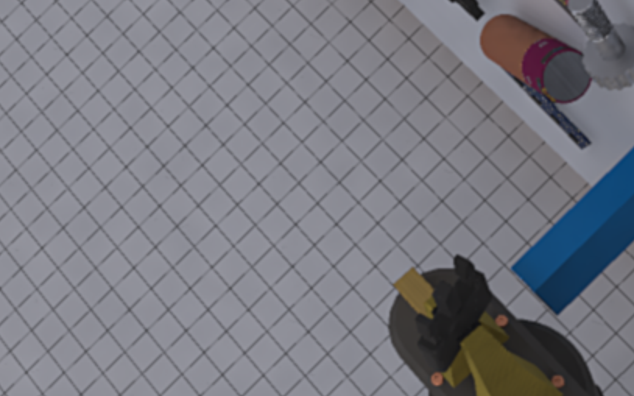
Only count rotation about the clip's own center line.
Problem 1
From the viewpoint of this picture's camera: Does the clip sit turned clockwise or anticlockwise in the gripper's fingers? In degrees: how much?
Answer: anticlockwise, 19°

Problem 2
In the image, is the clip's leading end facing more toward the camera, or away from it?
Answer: toward
